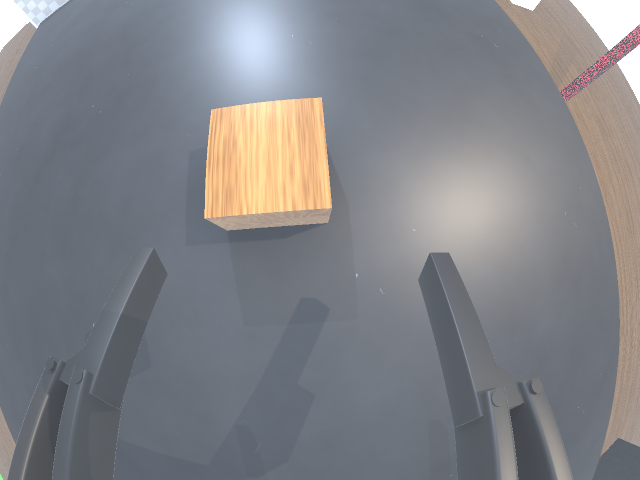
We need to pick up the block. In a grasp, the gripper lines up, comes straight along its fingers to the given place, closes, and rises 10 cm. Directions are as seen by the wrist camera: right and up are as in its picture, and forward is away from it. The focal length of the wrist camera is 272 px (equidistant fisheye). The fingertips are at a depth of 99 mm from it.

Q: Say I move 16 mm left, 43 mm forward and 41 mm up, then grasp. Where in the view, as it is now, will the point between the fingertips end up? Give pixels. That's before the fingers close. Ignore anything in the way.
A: (267, 182)

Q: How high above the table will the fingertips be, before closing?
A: 28 mm

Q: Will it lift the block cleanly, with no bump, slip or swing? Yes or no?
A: Yes
